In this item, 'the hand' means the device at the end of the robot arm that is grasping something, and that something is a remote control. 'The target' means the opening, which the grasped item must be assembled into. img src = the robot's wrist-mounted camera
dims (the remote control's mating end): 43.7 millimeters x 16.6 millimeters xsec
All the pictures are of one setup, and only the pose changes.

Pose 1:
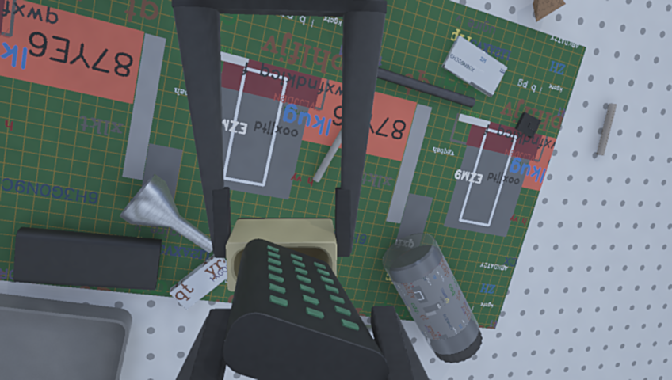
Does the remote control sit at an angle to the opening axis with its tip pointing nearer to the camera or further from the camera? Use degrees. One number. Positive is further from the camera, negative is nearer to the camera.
10

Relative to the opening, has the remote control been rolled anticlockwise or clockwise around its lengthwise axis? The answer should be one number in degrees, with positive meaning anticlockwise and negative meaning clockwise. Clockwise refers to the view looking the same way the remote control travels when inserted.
-22

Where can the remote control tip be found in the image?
[287, 266]

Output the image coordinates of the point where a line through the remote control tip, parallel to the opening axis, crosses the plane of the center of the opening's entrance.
[287, 264]

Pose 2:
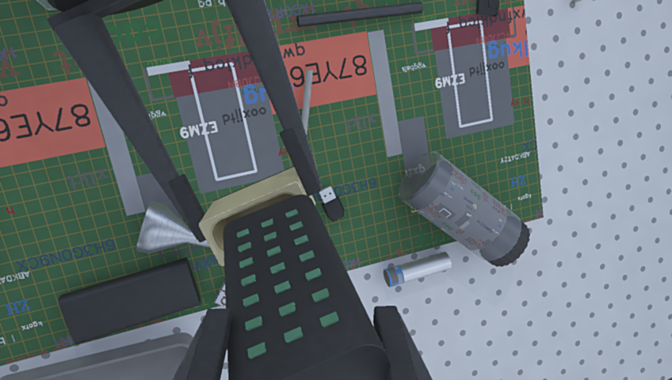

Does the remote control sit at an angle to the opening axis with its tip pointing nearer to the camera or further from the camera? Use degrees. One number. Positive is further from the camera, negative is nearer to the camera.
-5

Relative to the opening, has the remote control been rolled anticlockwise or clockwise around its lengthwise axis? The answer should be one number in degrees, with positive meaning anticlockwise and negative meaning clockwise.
-4

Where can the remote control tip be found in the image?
[270, 222]

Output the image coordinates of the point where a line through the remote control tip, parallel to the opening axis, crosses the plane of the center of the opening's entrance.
[271, 216]

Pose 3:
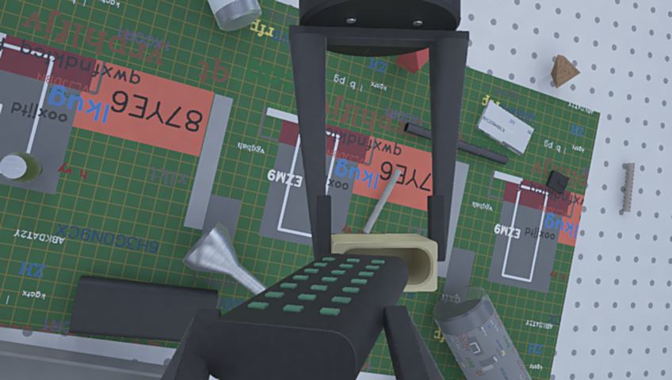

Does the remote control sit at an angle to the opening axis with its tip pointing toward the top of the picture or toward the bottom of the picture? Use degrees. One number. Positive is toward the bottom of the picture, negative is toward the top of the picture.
-2

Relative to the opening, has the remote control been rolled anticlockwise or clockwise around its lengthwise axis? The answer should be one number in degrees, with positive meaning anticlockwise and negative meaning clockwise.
0

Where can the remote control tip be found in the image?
[361, 271]

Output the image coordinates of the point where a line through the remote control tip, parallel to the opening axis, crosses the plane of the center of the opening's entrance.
[358, 268]

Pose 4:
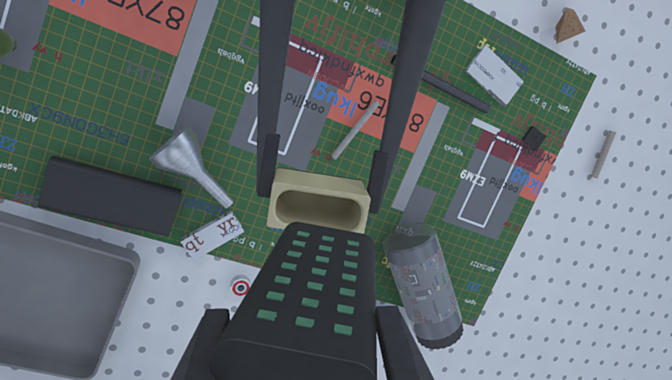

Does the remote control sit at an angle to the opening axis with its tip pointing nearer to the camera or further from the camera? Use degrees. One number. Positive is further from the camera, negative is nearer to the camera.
2

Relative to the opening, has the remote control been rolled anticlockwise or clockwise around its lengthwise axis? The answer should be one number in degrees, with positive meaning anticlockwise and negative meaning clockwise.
0

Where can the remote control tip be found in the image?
[328, 244]

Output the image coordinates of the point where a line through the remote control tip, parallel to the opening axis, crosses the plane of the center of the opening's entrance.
[325, 224]

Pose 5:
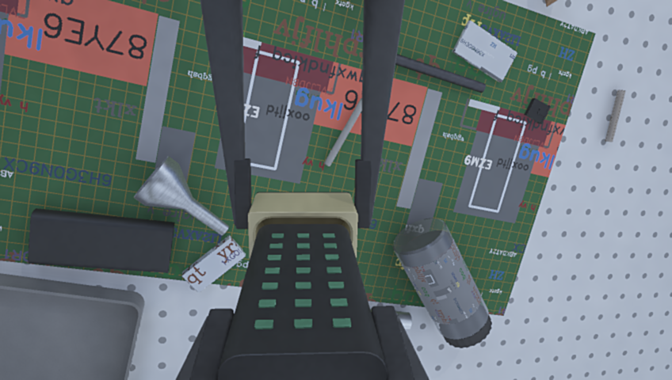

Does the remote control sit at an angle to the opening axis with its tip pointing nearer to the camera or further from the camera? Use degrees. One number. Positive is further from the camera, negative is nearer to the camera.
0

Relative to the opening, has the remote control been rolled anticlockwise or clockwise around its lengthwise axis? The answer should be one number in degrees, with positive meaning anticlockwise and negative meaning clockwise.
0

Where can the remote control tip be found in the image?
[303, 240]

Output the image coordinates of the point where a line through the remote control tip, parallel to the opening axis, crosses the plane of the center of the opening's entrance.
[303, 236]

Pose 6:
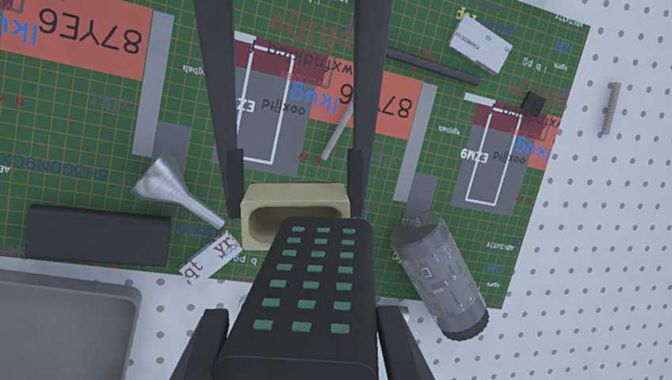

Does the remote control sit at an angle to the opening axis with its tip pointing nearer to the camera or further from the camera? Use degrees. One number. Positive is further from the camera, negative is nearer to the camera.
-3

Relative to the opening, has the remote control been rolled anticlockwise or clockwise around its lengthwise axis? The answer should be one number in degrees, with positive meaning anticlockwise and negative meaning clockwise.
0

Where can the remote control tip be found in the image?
[326, 233]

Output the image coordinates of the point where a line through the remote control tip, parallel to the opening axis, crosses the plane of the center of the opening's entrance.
[325, 227]

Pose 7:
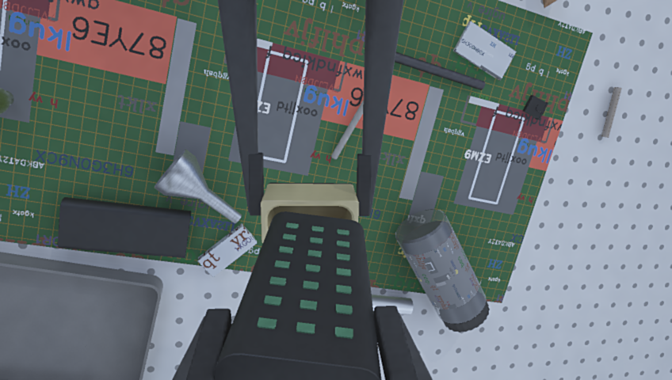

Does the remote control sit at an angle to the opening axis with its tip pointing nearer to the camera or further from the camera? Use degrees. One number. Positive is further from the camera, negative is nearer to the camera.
-3

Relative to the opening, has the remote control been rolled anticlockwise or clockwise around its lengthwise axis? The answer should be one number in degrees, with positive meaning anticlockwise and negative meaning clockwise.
-6

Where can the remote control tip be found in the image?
[317, 231]

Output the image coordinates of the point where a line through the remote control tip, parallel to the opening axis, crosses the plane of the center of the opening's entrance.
[316, 210]

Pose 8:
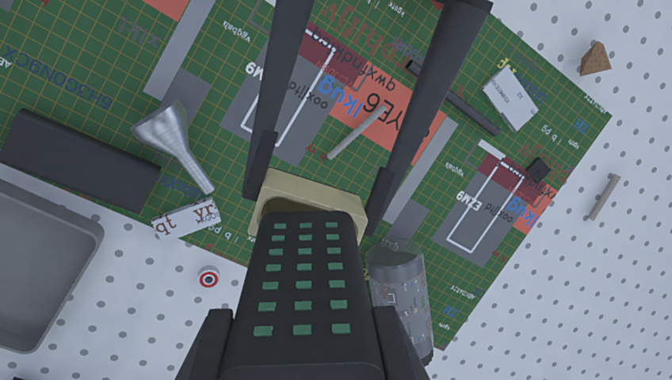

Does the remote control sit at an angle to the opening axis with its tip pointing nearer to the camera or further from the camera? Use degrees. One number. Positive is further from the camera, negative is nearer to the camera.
-3

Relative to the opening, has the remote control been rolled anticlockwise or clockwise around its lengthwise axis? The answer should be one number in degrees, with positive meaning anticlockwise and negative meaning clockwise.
20

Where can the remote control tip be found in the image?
[306, 227]

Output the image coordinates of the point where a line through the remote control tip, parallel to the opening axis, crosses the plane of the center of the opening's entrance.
[306, 226]
